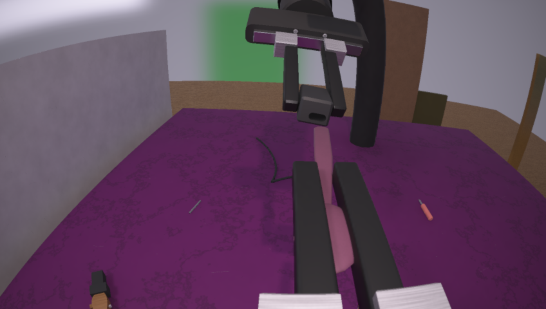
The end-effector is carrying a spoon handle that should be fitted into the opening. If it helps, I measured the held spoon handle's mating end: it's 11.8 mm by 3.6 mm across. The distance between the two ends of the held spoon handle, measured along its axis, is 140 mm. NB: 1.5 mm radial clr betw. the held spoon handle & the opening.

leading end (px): (321, 127)
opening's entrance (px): (317, 117)
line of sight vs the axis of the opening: 22°
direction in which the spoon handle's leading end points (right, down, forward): [0.13, -0.46, 0.88]
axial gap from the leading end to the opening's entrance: 12.4 mm
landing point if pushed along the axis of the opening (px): (320, 121)
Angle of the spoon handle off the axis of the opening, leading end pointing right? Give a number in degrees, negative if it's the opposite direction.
+2
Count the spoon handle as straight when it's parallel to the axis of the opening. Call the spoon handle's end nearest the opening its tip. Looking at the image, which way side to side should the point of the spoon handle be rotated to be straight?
Left
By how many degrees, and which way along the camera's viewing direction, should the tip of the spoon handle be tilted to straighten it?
3° toward the camera
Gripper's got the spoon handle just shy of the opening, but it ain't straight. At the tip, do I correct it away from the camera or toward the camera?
Toward
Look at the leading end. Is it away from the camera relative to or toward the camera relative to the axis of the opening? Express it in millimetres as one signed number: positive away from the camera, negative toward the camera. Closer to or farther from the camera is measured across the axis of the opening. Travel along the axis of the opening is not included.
+4.7
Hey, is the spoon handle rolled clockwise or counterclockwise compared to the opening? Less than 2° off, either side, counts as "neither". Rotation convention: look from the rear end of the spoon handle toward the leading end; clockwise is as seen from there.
counterclockwise
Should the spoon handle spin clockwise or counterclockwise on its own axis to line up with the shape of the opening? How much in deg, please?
clockwise, 9°
